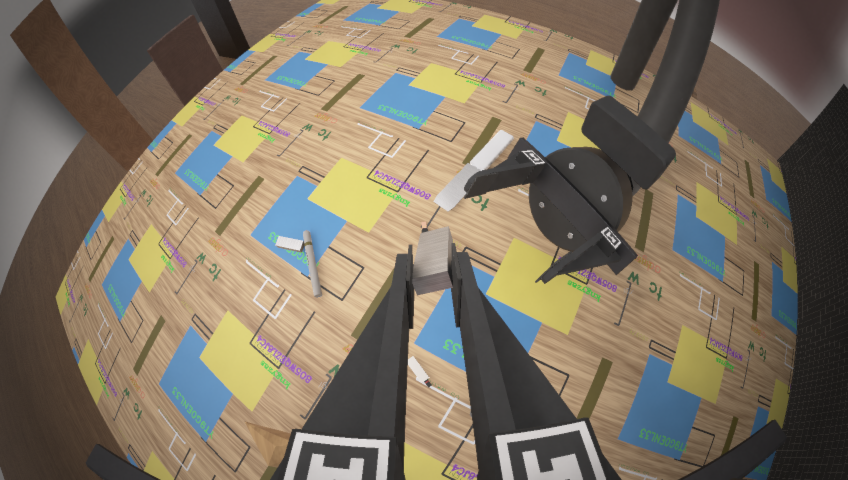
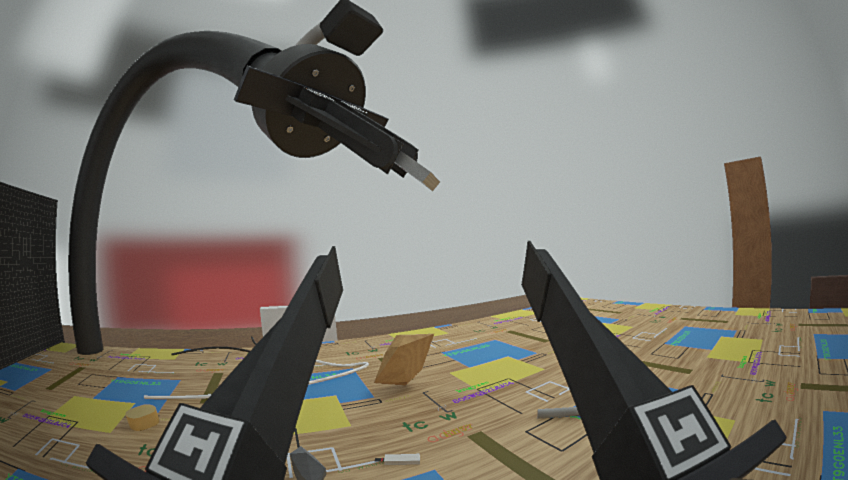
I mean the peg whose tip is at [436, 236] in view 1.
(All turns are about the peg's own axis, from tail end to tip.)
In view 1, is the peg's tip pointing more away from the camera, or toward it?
away
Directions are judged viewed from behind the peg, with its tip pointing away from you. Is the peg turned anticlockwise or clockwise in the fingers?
anticlockwise
